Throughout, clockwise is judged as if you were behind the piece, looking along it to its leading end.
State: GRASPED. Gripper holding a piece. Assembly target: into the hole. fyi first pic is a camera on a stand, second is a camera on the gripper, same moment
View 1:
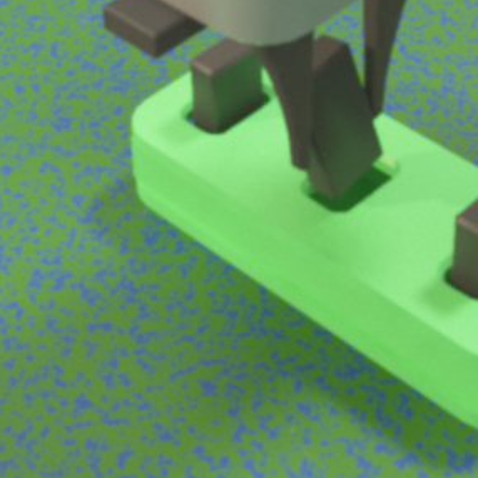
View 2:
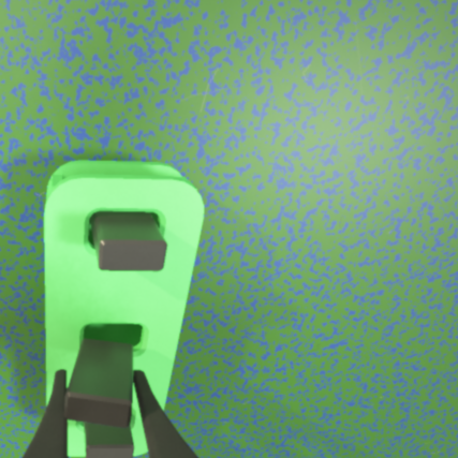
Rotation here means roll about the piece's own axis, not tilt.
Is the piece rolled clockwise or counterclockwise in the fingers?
clockwise

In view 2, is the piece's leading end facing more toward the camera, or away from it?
away
